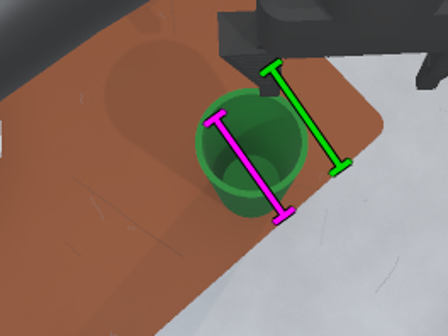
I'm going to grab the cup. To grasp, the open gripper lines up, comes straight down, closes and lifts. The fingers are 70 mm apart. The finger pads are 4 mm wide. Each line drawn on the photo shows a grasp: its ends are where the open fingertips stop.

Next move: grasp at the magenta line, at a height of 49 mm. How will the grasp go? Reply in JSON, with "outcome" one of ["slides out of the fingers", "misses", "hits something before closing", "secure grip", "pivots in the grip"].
{"outcome": "secure grip"}
